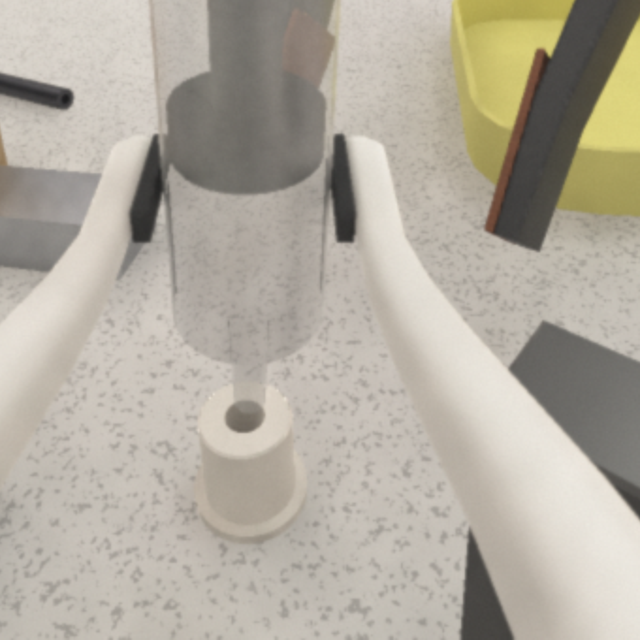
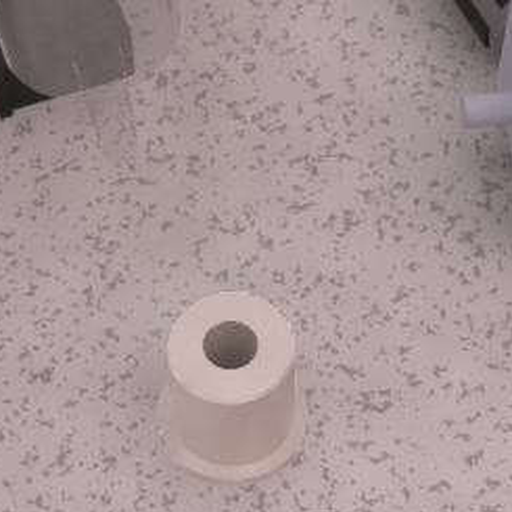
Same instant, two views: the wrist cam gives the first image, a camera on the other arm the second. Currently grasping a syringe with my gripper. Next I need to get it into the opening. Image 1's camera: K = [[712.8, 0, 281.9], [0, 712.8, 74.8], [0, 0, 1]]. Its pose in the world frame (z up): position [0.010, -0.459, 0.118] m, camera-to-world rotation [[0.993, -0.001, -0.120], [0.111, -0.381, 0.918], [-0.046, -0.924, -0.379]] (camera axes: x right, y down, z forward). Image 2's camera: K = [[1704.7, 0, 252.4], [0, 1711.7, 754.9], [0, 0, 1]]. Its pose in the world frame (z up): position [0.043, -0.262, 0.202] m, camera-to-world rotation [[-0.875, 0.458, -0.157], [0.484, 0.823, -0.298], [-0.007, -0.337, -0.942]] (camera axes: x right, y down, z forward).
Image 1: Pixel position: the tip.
(249, 399)
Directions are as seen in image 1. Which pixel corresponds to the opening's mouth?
(244, 416)
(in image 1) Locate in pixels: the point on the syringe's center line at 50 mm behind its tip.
(246, 79)
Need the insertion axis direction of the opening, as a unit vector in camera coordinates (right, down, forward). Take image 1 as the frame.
[0.05, 0.92, 0.38]
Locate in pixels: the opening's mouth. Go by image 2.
(230, 345)
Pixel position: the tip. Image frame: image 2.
(120, 146)
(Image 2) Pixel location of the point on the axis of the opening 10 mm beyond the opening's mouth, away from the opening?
(228, 297)
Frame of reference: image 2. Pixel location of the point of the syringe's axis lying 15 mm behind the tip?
(95, 49)
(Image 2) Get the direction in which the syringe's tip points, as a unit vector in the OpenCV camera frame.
[0.10, 0.37, 0.92]
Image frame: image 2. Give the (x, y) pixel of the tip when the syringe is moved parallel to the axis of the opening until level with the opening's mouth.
(133, 262)
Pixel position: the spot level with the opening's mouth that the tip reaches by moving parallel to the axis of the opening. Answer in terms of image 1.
(259, 509)
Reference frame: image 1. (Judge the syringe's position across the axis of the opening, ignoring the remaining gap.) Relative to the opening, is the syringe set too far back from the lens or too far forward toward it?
Too far forward toward the lens, 17.5 mm.
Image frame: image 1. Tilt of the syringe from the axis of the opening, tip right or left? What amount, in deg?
Left, 3°
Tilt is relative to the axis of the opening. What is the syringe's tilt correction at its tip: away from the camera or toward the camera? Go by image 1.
The tip needs 5° toward the camera.
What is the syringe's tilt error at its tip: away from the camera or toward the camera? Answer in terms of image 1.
The tip is off by 5° away from the camera.
